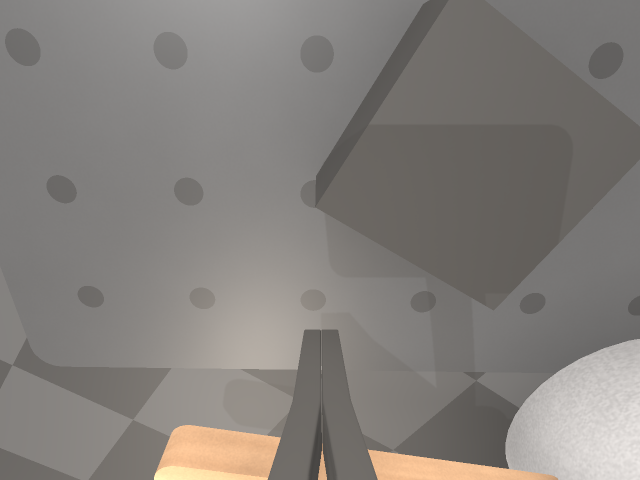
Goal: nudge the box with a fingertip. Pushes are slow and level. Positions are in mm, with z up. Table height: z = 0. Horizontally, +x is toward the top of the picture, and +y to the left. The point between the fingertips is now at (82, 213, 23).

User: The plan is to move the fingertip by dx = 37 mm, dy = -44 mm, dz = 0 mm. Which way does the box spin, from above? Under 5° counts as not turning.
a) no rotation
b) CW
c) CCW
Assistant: c

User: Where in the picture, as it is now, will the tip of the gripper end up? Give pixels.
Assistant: (469, 255)

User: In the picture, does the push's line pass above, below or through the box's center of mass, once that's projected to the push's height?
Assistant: Below it
